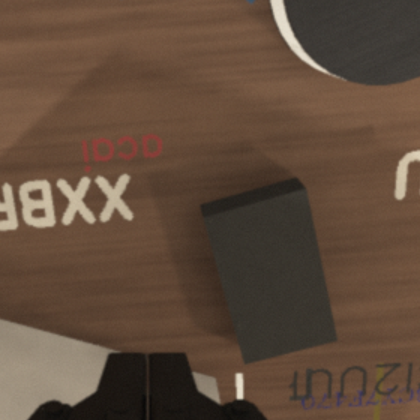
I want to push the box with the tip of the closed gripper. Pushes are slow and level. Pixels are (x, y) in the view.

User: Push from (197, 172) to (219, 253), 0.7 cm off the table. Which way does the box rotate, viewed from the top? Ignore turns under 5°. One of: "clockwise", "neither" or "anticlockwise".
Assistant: anticlockwise
